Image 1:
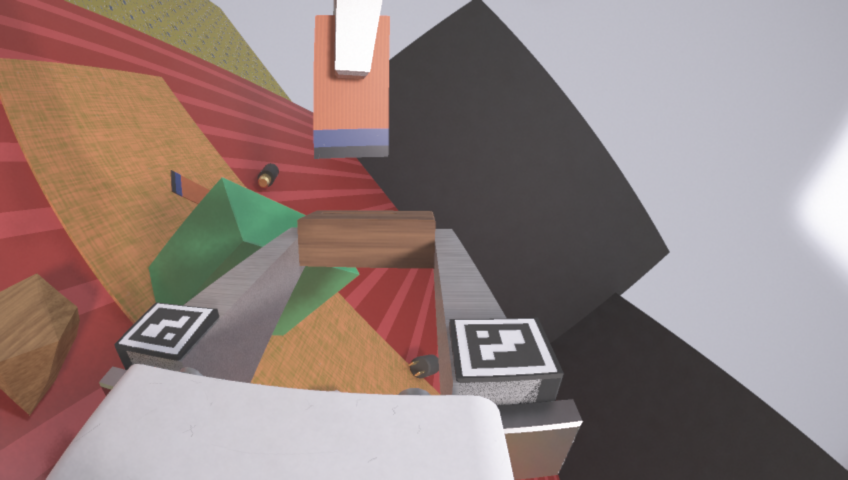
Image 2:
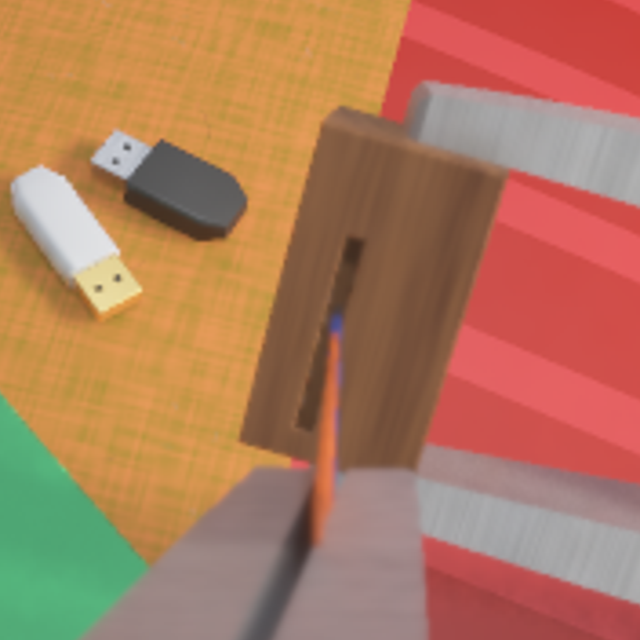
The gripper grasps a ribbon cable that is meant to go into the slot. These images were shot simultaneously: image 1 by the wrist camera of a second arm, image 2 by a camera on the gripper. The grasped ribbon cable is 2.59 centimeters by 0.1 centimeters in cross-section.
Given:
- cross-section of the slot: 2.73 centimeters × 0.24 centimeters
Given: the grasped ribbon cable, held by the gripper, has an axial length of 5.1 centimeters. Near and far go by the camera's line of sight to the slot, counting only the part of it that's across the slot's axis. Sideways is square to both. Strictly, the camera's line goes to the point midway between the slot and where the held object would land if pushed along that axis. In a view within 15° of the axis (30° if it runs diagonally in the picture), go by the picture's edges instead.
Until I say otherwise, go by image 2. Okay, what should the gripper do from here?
Tilt the ribbon cable's rear end 6° to the left, pivoting on its tip. Twist it 13° clockwise, as seen from its rear end. Shift the ribbon cable 5 mm to the left and 1 mm nearer to the camera. Then push it straight in.
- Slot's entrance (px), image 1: (358,212)
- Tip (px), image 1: (351,157)
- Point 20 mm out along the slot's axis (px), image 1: (358,157)
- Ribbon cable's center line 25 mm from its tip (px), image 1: (351,86)
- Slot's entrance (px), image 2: (327,337)
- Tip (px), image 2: (334,411)
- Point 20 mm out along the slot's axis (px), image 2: (303,385)
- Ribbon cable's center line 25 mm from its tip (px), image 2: (326,502)
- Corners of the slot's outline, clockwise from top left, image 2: (346,236), (364,241), (311,433), (294,428)
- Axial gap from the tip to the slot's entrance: 20 mm
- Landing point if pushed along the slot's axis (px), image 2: (355,359)
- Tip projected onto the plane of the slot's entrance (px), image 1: (351,214)

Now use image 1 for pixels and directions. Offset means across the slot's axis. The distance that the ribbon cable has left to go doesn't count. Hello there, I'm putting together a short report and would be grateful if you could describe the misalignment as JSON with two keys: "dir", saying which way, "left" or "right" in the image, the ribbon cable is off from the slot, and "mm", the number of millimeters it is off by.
{"dir": "left", "mm": 3}

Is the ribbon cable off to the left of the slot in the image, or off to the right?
It's off to the left.
